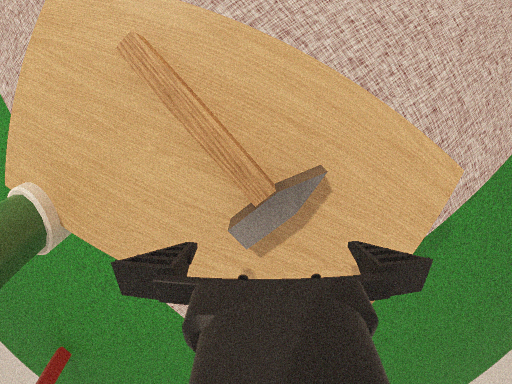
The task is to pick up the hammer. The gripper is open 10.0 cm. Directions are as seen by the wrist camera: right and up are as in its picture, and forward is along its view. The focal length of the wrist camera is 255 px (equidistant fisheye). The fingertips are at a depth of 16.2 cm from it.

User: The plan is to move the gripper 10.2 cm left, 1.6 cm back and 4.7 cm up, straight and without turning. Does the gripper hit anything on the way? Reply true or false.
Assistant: false

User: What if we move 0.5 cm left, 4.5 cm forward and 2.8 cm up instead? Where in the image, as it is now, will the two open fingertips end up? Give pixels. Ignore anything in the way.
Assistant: (203, 200) and (324, 200)

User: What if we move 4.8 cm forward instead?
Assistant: (210, 233) and (328, 233)

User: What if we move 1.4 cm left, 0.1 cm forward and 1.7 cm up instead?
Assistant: (177, 218) and (329, 218)

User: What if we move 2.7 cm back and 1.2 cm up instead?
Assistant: (186, 233) and (364, 232)
